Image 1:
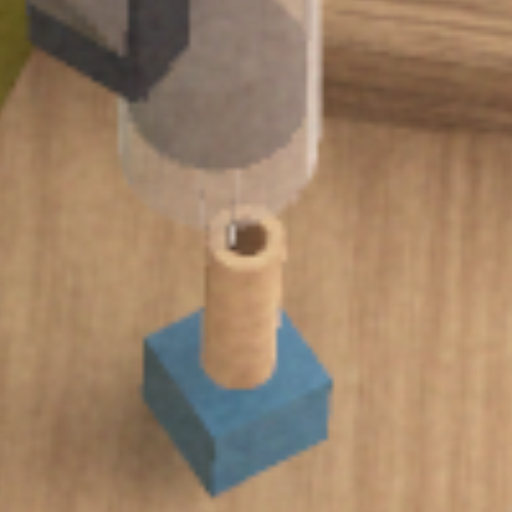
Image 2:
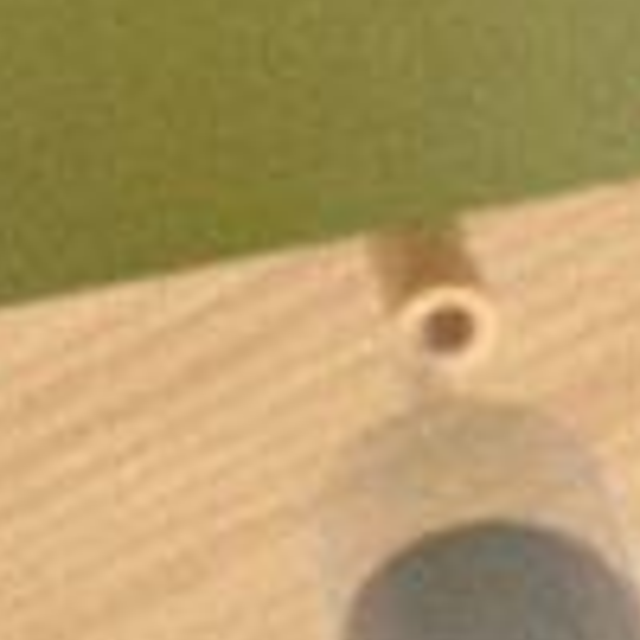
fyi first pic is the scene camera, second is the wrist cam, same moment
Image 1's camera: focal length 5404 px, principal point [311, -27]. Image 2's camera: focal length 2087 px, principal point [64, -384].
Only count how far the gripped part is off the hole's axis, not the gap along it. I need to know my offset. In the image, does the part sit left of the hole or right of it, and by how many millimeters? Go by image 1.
Left of it, 3 mm
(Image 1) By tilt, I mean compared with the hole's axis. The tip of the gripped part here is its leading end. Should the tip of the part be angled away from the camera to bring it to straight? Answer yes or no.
no
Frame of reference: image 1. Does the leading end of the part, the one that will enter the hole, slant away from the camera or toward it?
away
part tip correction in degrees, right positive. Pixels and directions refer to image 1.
-2
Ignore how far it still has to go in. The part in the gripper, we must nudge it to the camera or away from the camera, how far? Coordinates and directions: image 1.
Away from the camera, 2 mm.
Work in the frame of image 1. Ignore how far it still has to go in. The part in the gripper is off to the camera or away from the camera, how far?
To the camera, 2 mm.
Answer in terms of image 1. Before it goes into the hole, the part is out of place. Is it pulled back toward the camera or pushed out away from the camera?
Pulled back
